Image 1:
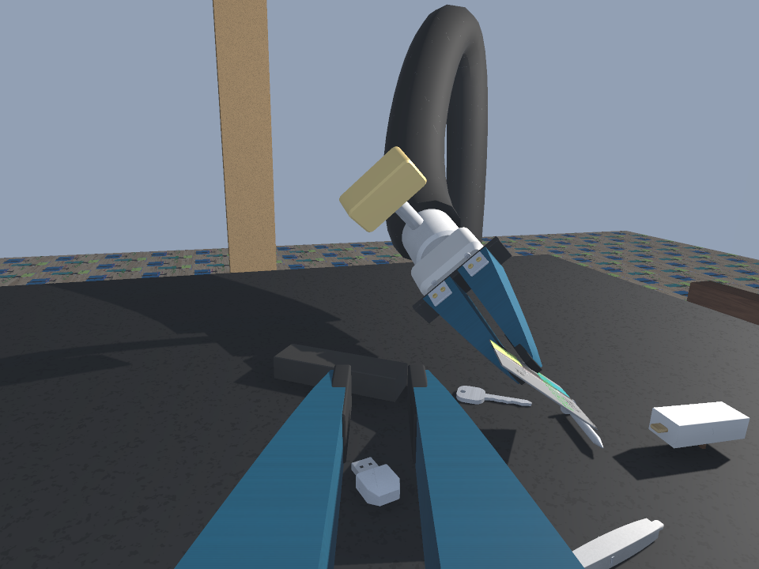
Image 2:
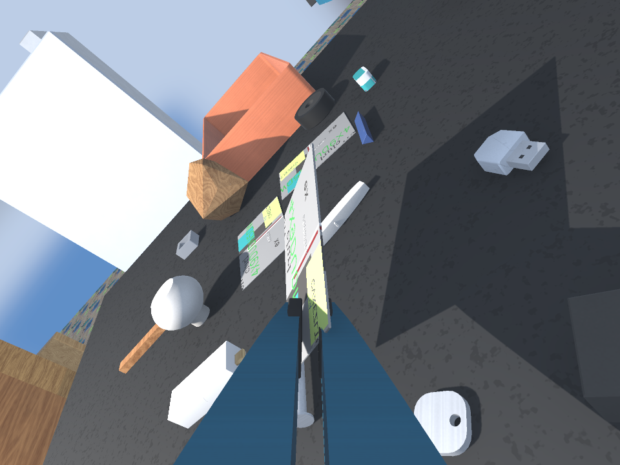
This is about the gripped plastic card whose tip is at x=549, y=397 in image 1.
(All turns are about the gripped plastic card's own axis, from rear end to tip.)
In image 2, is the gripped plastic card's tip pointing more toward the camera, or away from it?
away

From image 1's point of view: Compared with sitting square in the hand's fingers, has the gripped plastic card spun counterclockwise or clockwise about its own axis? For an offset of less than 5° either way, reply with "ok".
counterclockwise

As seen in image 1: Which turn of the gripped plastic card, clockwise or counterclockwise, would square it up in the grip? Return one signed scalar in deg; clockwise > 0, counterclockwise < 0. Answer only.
+16
